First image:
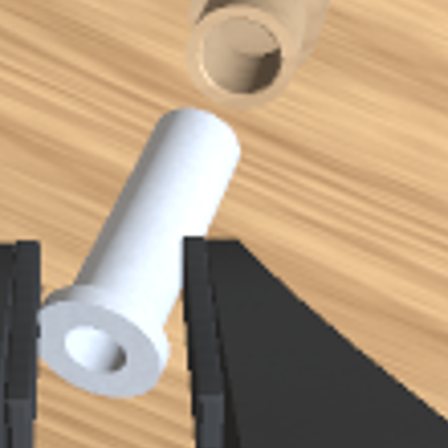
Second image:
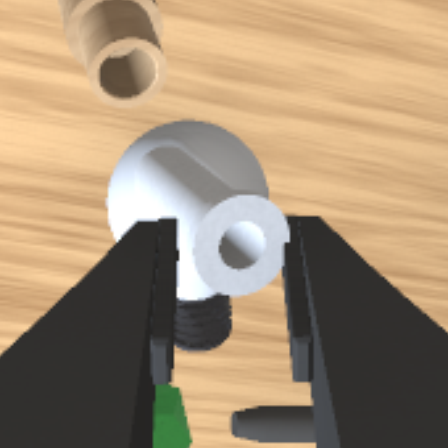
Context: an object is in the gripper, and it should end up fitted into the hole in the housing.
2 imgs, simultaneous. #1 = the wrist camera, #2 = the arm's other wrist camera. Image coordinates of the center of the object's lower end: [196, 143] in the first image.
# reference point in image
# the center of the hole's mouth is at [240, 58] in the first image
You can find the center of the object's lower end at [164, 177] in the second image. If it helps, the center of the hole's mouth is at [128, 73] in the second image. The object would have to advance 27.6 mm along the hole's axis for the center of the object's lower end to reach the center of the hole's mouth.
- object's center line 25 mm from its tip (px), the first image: [109, 321]
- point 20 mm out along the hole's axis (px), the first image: [214, 123]
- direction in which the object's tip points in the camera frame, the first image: [0.37, -0.52, 0.77]
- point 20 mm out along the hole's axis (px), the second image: [150, 141]
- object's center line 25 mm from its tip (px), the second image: [230, 235]
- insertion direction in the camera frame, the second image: [-0.21, -0.42, 0.88]
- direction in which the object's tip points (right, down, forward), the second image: [-0.33, -0.11, 0.94]
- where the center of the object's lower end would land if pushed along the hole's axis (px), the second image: [132, 78]
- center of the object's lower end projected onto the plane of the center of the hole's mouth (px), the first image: [234, 50]
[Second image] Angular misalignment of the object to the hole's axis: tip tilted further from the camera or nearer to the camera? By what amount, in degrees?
further, 15.4 deg
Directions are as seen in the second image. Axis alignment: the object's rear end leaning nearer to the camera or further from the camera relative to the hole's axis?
nearer
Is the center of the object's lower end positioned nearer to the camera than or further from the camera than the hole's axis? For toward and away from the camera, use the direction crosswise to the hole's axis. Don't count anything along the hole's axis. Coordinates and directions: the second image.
further
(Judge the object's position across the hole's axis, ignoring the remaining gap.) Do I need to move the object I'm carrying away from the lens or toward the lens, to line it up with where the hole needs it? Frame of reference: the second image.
I need to move it toward the lens.
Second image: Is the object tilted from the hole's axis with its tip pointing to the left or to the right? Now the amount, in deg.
left, 12.2 deg
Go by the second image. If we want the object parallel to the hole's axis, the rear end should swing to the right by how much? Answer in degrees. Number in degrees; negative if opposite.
-12.2
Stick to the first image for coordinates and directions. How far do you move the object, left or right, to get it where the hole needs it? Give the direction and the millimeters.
0.9 mm right
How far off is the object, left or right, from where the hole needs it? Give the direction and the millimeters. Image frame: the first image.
0.9 mm left
